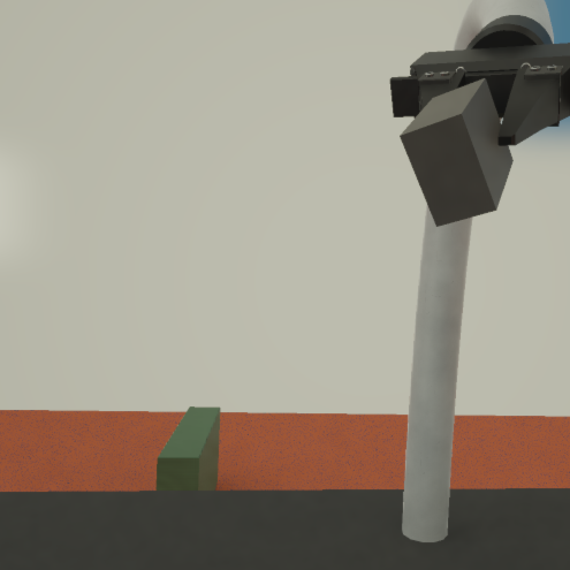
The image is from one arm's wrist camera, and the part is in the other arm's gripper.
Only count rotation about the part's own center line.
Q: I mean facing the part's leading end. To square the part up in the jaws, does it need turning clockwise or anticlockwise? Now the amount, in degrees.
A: 18° clockwise
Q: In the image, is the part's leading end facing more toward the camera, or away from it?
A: toward
